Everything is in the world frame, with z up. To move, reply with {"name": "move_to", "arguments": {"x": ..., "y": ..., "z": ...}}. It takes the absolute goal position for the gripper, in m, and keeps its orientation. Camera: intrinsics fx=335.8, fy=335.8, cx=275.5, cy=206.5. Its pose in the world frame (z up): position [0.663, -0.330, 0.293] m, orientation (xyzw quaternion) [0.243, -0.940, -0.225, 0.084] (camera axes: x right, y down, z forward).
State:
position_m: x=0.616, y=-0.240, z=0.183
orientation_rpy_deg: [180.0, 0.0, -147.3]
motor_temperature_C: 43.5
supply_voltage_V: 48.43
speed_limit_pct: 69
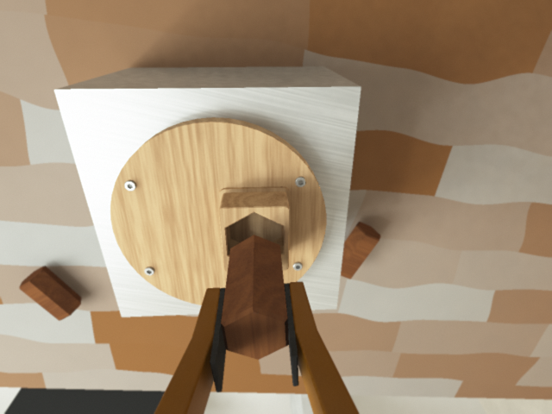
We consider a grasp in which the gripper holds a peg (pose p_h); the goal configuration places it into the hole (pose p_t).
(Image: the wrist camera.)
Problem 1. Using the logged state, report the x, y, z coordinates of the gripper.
x=0.616, y=-0.240, z=0.183
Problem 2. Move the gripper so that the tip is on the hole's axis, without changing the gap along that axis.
{"name": "move_to", "arguments": {"x": 0.620, "y": -0.246, "z": 0.183}}
